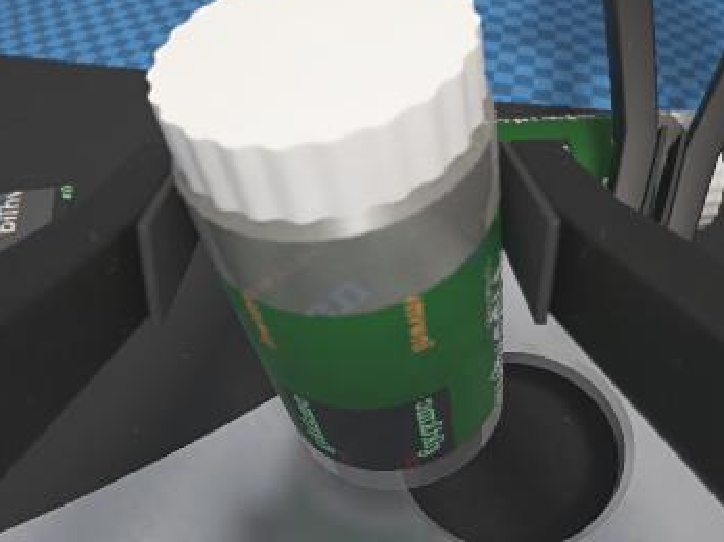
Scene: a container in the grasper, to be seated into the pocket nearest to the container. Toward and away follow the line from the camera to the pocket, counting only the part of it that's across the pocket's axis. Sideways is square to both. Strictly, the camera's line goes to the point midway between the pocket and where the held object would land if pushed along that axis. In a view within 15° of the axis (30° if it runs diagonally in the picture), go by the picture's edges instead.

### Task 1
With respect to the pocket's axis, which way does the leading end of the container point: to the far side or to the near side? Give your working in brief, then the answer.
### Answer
Leading end at [398, 399]
50 mm back along its center line: [366, 270]
If it were straight, that would be at [413, 265]
The difference has a component of 13.4 px to the near side
At about 4.3 px/mm, that's 13.4 / 4.3 = 3.1 mm
Its top leans asin(3.1 / 50) = 4° that way, so its leading end points to the far side
Answer: far side

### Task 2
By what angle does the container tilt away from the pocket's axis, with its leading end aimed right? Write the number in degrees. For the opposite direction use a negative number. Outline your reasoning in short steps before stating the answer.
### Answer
Leading end at [398, 399]
50 mm back along its center line: [366, 270]
If it were straight, that would be at [413, 265]
The difference has a component of 42.6 px left
At about 5.49 px/mm, that's 42.6 / 5.49 = 7.8 mm
Its top leans asin(7.8 / 50) = 9° that way, so its leading end points right
Answer: 9
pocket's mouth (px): [516, 441]
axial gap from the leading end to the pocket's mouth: 7.5 mm
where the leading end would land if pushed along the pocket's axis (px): [397, 413]
